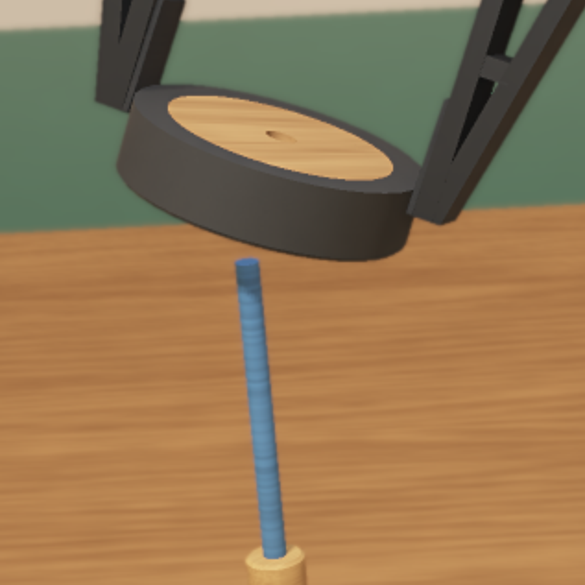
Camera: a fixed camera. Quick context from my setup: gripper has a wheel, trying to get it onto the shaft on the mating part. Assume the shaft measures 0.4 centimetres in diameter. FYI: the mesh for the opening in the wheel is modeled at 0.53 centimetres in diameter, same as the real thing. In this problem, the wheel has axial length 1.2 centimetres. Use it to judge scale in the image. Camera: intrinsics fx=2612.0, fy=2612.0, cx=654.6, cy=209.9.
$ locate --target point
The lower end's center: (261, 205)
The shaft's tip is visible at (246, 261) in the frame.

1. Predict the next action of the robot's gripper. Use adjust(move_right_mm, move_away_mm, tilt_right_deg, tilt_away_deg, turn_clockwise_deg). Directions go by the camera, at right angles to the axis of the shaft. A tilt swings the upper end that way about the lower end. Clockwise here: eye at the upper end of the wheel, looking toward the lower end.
adjust(-3.2, -1.0, -20, 0, 0)

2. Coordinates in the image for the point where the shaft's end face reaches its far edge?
(246, 258)

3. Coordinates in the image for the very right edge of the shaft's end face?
(259, 260)

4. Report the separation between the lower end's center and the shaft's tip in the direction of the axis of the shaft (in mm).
9.0 mm

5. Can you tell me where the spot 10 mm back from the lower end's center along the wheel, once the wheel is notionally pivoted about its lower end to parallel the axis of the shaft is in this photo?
(256, 147)

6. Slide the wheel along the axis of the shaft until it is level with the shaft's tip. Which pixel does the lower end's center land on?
(266, 258)

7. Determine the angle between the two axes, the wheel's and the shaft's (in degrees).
20 deg
